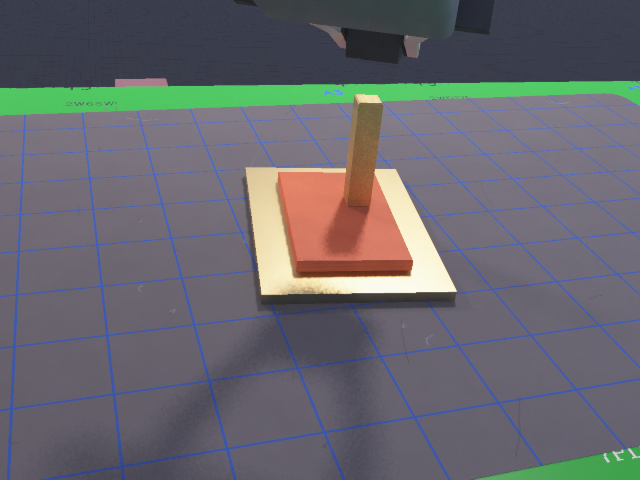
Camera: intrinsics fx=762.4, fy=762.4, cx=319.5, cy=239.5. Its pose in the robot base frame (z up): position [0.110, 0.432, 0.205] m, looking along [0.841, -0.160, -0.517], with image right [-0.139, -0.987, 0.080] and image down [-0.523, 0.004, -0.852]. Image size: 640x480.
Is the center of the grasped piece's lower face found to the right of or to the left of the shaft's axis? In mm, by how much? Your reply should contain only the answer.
1.2 mm right
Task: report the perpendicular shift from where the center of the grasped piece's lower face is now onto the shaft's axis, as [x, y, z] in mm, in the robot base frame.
[5.8, -0.2, 0.0]
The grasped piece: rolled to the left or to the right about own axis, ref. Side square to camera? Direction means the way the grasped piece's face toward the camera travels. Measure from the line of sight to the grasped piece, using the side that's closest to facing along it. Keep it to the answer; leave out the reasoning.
Left
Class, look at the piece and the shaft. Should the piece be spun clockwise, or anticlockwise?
anticlockwise
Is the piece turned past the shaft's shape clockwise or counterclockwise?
clockwise
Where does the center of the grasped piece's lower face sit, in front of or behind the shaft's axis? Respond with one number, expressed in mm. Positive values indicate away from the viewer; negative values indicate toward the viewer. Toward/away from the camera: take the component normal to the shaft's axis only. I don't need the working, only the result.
-5.6
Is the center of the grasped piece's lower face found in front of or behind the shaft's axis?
In front
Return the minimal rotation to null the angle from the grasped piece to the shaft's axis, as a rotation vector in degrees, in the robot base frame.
[2, 1, 0]
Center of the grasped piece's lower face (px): (376, 52)
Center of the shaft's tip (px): (368, 98)
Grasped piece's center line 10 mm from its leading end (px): (378, 34)
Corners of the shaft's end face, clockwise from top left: (356, 94), (377, 95), (381, 103), (360, 102)
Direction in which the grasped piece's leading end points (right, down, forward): [-0.05, 0.84, 0.54]
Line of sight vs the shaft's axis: 70°
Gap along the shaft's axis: 29.4 mm
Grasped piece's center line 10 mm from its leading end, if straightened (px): (378, 34)
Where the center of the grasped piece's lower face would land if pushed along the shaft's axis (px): (370, 102)
